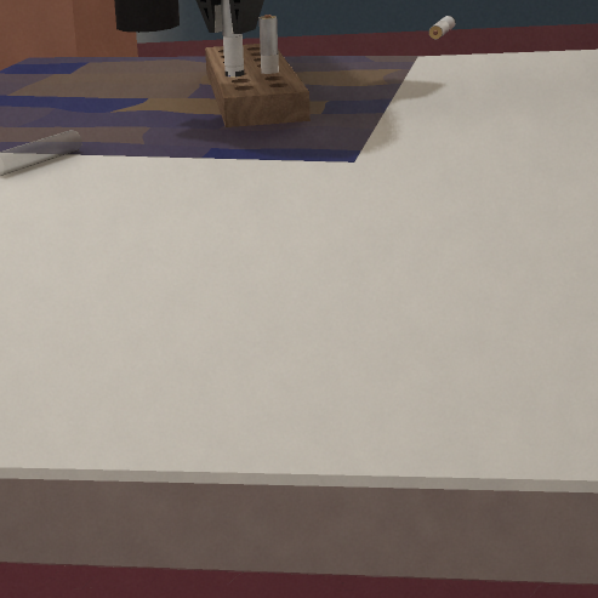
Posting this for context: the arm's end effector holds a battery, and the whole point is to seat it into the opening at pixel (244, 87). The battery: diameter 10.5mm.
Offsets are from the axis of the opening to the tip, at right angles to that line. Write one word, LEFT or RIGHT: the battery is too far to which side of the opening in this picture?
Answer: LEFT

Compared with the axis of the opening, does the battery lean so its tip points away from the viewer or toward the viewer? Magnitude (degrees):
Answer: 0 degrees

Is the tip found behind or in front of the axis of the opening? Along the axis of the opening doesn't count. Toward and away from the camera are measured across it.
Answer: In front
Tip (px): (234,75)
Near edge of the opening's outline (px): (244,90)
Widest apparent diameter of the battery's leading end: 18 px
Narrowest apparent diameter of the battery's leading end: 4 px
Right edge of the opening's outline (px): (254,87)
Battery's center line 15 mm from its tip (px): (233,48)
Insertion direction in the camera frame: [0.07, 0.95, 0.32]
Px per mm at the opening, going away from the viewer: 0.4
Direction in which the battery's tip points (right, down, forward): [0.07, 0.94, 0.32]
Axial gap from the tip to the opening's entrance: 1.02 cm
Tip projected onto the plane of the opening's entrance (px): (235,93)
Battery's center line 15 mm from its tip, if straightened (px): (233,48)
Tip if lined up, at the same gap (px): (243,70)
